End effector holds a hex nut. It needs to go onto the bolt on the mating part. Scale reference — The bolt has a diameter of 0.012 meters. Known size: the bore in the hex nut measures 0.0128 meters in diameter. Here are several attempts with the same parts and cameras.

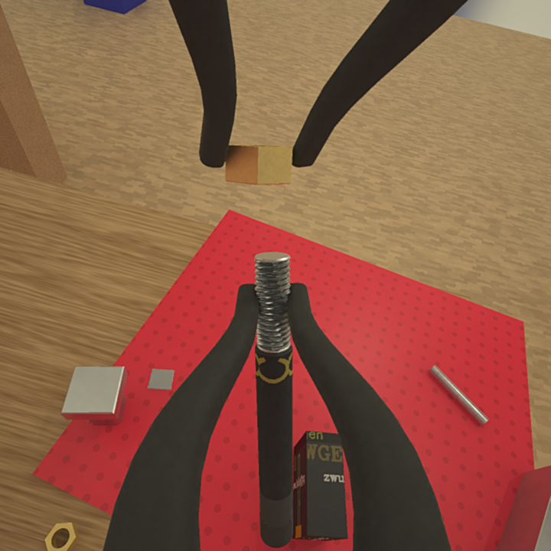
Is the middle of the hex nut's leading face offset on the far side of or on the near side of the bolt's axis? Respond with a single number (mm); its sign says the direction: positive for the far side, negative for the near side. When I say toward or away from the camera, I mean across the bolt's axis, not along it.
1.6

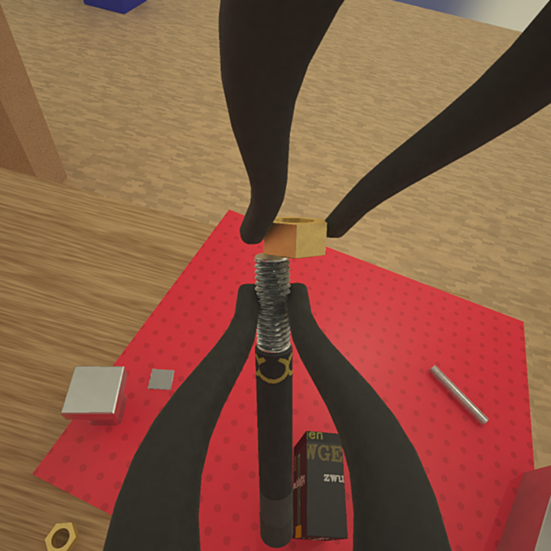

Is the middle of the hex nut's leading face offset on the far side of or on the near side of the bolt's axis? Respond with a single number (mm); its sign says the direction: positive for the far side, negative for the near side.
1.9

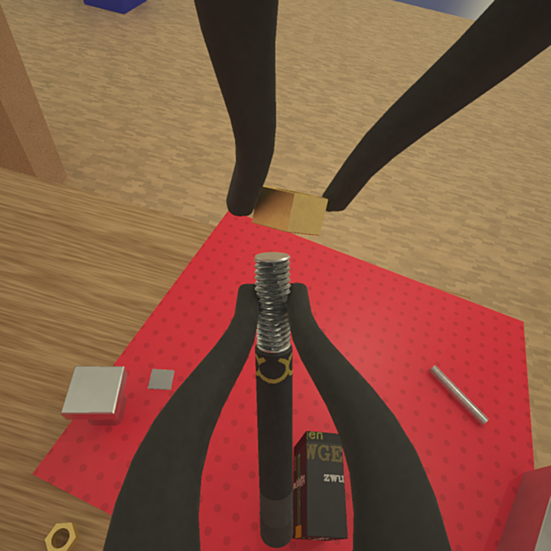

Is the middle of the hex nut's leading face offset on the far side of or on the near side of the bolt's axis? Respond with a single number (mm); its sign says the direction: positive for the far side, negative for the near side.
-8.8

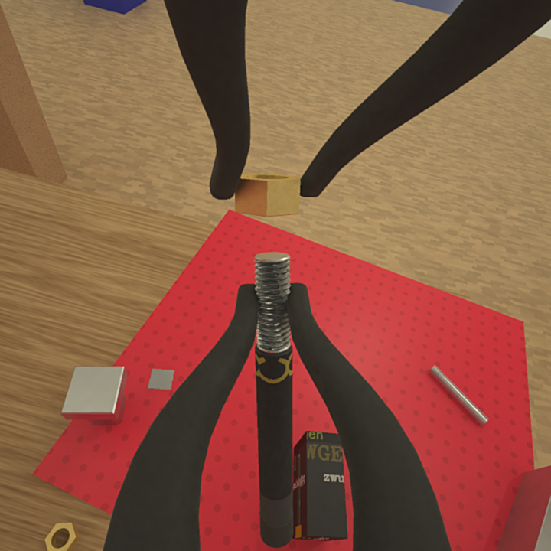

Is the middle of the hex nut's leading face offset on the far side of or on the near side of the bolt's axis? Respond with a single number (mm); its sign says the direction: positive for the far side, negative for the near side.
1.6
